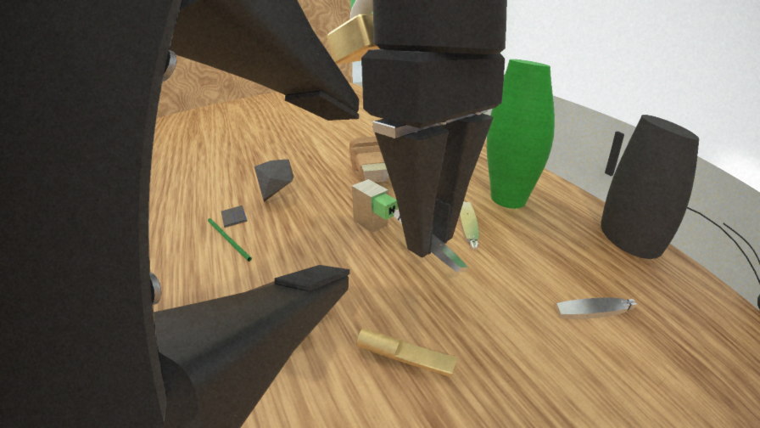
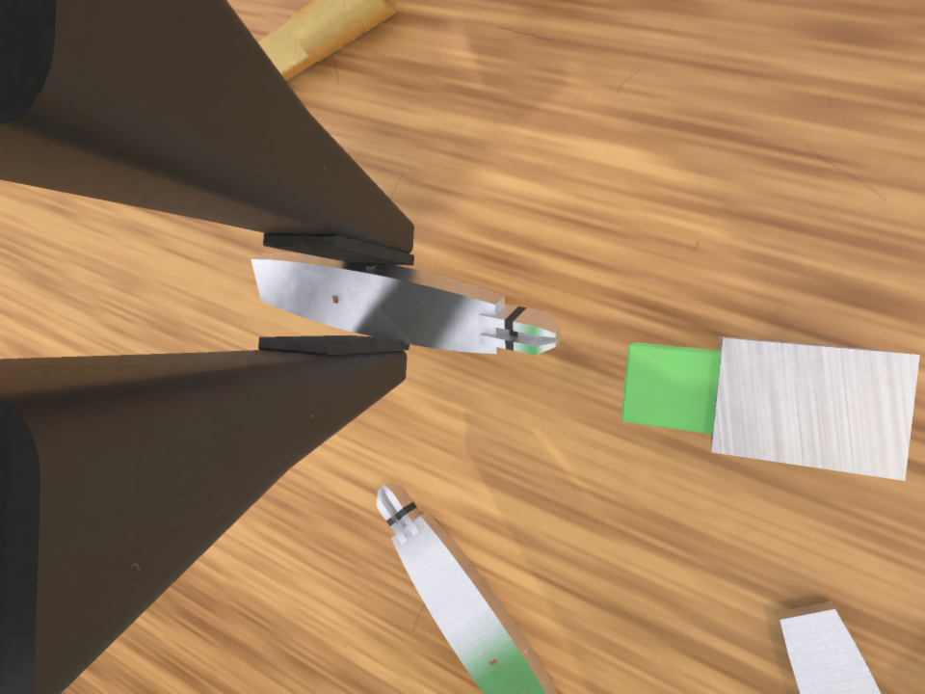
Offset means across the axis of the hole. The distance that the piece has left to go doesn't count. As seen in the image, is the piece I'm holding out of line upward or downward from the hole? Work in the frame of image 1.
upward
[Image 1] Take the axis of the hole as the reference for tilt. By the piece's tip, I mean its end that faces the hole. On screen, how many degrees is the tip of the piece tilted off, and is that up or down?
8°, up
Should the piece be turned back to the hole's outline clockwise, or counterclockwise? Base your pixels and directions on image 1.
counterclockwise
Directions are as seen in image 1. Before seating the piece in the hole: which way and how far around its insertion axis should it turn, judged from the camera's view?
counterclockwise 28°
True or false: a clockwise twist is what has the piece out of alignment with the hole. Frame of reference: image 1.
True
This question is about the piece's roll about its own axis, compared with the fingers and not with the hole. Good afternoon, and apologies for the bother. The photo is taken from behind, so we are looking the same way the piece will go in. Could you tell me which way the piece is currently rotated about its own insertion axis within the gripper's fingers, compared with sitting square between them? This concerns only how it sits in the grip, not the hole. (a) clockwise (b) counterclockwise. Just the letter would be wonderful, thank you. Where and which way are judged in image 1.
a
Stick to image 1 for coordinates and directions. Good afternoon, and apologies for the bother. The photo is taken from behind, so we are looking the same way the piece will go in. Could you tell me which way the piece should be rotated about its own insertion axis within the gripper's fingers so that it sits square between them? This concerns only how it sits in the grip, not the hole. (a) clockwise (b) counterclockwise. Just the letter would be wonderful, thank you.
b
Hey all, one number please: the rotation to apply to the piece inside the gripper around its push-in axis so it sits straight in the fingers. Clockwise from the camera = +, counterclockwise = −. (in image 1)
-27°
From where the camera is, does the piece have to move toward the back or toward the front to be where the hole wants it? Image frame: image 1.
back
